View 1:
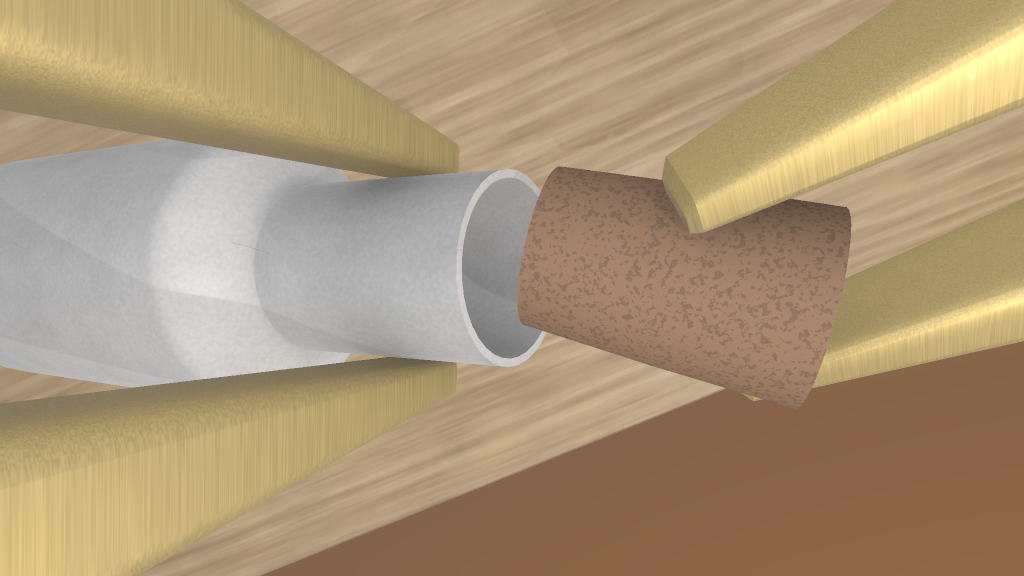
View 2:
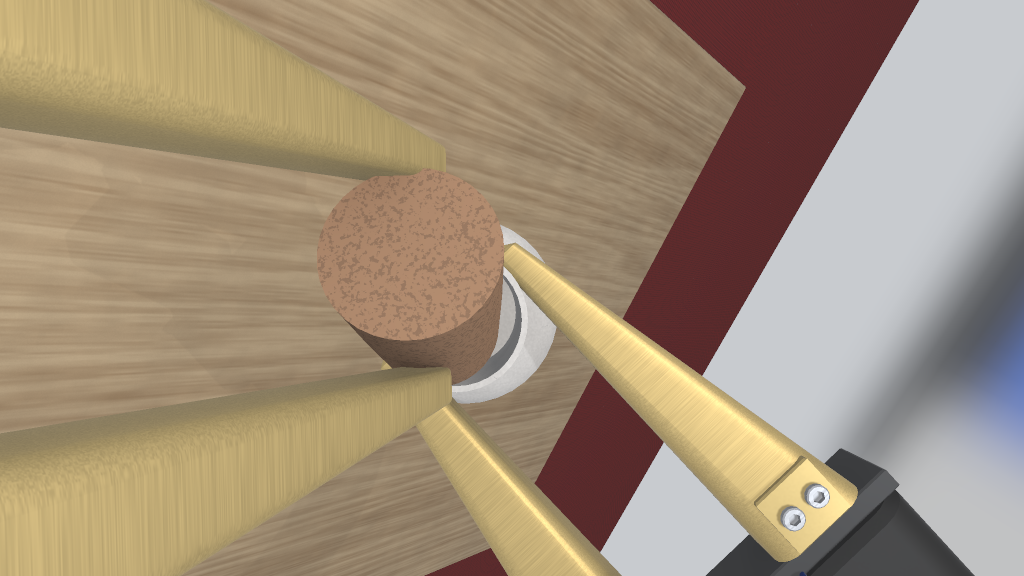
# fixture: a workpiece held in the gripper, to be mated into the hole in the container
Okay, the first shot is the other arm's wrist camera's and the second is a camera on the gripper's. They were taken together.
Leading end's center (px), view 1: (543, 246)
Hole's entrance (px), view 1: (513, 268)
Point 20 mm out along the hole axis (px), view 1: (625, 268)
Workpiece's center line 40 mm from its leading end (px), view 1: (794, 303)
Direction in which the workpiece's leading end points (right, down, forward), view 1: [-0.94, -0.23, 0.24]
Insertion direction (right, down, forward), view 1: [-0.86, -0.02, 0.52]
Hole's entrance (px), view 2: (455, 320)
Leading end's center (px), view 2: (438, 327)
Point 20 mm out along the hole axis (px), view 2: (450, 325)
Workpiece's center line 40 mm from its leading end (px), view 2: (413, 258)
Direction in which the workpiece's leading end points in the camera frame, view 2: [0.01, 0.35, 0.94]
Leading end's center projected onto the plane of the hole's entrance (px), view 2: (440, 326)
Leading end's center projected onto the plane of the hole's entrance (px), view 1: (518, 246)

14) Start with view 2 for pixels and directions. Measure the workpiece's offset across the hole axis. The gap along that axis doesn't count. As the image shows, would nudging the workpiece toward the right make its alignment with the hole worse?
No

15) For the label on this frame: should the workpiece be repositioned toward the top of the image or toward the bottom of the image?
Top

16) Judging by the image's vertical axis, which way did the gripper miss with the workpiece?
Down

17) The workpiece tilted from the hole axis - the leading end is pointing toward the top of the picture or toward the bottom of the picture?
Down

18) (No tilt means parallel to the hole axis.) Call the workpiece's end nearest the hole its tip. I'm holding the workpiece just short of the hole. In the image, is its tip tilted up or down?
Down

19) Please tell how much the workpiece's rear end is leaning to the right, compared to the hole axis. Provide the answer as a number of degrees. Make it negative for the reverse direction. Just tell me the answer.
-2.1
